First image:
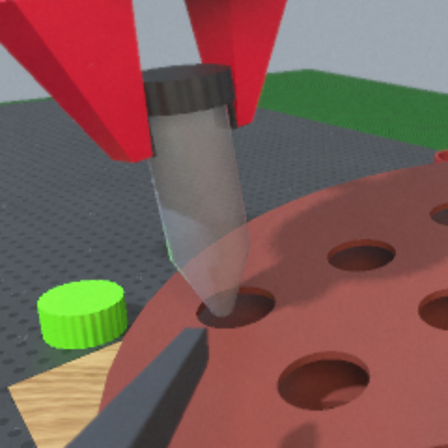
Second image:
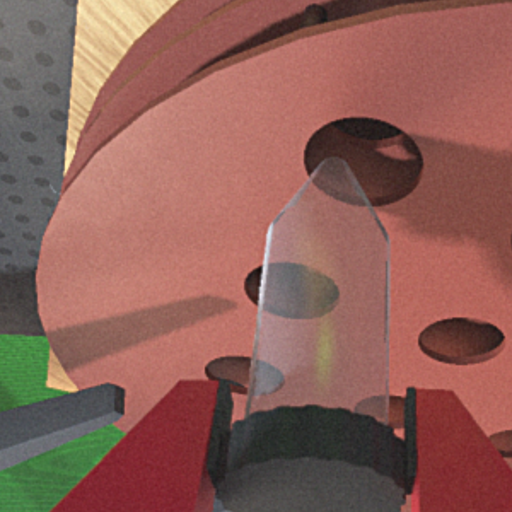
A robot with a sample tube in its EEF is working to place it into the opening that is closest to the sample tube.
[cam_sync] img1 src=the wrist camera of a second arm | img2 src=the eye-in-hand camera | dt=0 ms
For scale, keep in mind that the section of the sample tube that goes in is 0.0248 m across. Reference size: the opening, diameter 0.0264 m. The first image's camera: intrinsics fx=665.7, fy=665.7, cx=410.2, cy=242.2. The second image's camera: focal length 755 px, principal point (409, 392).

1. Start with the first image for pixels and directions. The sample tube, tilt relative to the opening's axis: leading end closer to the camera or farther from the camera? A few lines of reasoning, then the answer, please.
If it were straight, the sample tube would be seen about 59° from end-on
It's seen about 63° from end-on
Its back end leans 63 - 59 = 4° farther from the camera, so its leading end points closer to the camera
So: closer
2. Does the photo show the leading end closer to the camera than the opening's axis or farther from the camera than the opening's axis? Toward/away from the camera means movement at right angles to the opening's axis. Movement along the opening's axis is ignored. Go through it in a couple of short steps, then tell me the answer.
The first image: leading end at (223, 311), opening at (236, 306)
The second image: leading end at (334, 168), opening at (363, 164)
Let g be the gap along the axis, d the offset away from the first image's camera, and s the offset to the right in the first image
s ≈ -4.5 mm
In the first image it looks -0.8 mm out along the axis: 0.86 g + 0.51 d + 0.01 s = -0.8
In the second image it looks 1.4 mm out along the axis: 0.7 g - 0.55 d + 0.45 s = 1.4
Solving: g = 1.6 mm, d = -4.2 mm
So: closer
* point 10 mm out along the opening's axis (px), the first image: (231, 281)
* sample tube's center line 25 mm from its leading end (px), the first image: (209, 242)
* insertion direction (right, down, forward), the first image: [0.04, 0.89, 0.45]
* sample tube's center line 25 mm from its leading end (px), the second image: (328, 255)
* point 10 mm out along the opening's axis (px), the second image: (360, 199)
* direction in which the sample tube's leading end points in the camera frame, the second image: [0.00, -0.85, 0.52]
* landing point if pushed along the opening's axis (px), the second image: (335, 162)
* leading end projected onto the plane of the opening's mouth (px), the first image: (223, 315)
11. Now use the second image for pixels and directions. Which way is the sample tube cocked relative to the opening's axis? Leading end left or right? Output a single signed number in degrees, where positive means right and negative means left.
-2
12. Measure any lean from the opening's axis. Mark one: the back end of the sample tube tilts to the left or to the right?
right
